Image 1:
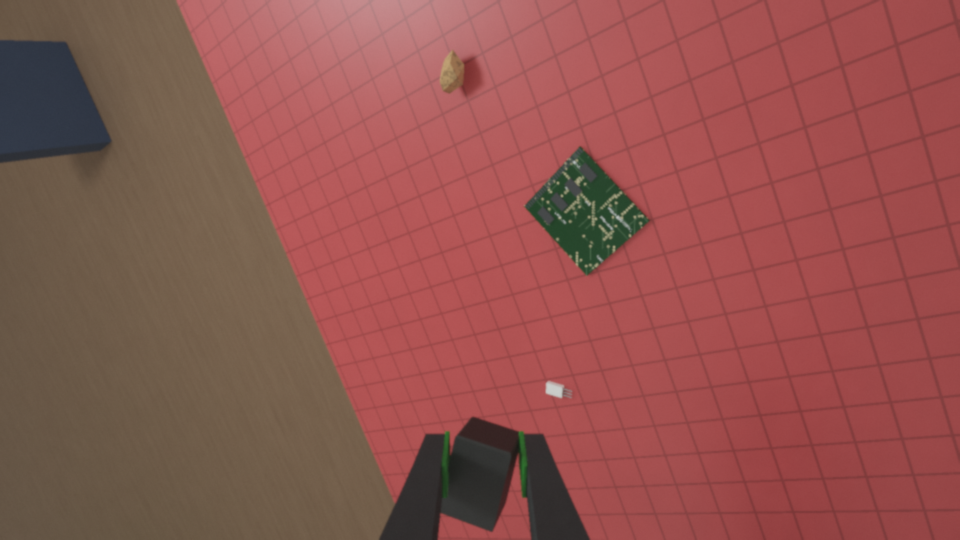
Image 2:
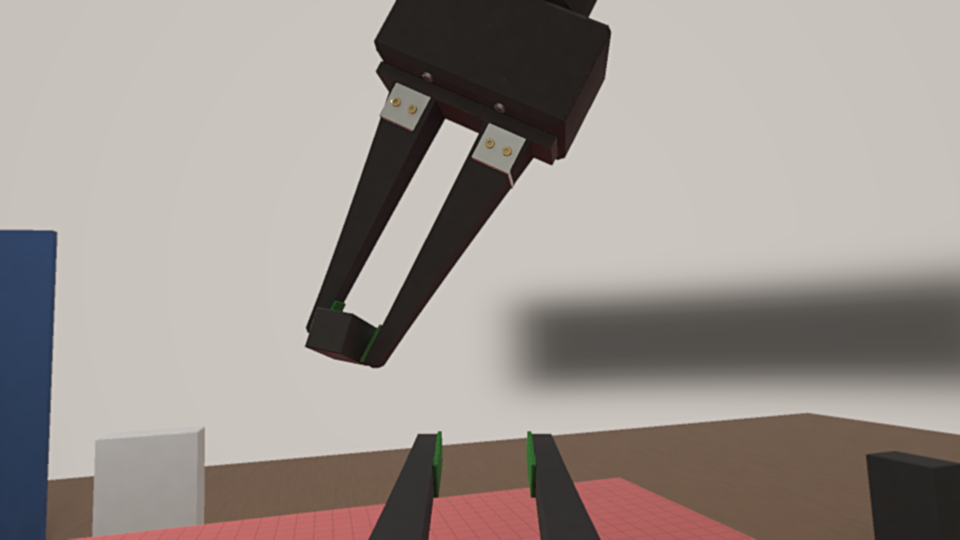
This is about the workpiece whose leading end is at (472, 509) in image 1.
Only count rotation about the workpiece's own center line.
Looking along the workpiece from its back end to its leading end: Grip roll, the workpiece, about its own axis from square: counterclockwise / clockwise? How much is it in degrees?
clockwise, 15°
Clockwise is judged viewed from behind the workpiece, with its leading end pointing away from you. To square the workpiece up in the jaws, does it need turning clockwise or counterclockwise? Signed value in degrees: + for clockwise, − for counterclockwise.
-15
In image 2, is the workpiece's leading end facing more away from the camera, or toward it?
toward
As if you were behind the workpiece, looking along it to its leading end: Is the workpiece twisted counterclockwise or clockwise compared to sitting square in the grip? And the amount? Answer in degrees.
clockwise, 15°
